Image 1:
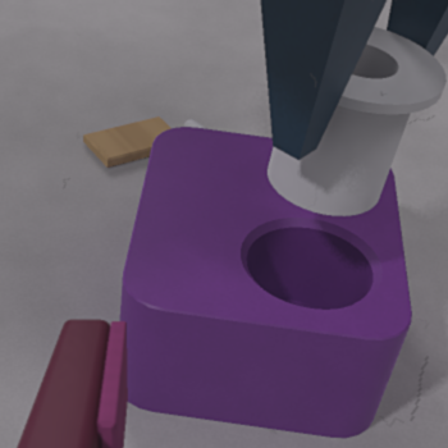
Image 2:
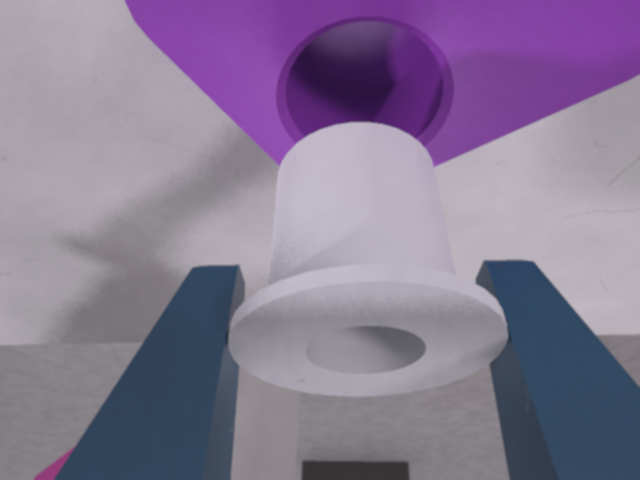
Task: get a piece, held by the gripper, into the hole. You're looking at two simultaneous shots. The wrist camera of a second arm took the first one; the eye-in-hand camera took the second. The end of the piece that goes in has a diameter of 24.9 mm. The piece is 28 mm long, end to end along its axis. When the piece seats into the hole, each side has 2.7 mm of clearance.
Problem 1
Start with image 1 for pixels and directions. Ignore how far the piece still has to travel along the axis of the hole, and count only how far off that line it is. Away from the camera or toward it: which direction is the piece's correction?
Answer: Away from the camera.

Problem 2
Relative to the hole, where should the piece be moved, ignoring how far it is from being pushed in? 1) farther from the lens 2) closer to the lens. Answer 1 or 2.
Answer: 1
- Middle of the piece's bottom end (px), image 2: (355, 184)
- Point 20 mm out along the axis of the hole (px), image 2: (366, 176)
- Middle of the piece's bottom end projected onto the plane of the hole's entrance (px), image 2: (353, 99)

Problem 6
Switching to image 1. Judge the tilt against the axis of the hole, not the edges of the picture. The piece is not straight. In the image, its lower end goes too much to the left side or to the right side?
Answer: left
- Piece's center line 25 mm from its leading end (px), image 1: (356, 75)
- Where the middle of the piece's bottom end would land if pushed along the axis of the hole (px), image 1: (303, 262)

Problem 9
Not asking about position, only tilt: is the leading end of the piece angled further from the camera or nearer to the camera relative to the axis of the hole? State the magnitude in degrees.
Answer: Nearer, 1 deg
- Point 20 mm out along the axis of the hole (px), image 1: (329, 190)
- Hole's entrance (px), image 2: (363, 103)
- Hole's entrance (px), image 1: (311, 260)
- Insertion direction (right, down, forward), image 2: [0.04, -0.78, 0.62]
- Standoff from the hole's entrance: 22.9 mm
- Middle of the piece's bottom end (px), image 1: (323, 181)

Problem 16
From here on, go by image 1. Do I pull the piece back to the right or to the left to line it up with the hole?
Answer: right

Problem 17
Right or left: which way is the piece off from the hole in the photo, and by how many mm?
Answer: Left, 1.8 mm

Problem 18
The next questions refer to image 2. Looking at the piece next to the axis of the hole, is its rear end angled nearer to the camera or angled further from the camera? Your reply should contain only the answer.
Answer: Further

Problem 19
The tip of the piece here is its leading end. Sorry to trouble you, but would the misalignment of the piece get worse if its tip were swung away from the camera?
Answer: No
